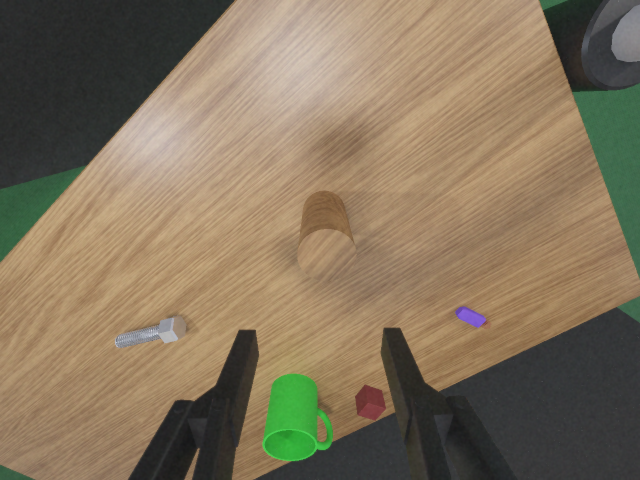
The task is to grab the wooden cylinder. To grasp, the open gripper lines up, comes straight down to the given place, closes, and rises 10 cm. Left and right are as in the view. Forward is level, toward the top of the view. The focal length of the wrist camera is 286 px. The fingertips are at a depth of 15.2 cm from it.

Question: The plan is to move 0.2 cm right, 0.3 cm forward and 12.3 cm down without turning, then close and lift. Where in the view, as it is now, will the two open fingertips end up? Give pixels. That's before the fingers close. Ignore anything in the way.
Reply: (284, 238) and (356, 237)

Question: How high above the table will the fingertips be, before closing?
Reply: 8.5 cm

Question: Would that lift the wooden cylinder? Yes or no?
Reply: Yes

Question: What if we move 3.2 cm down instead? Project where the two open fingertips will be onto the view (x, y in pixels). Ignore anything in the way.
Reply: (267, 303) and (371, 302)

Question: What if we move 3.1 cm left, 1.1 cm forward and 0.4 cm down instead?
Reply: (197, 322) and (323, 321)

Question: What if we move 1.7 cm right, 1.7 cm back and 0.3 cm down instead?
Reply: (291, 361) and (408, 360)
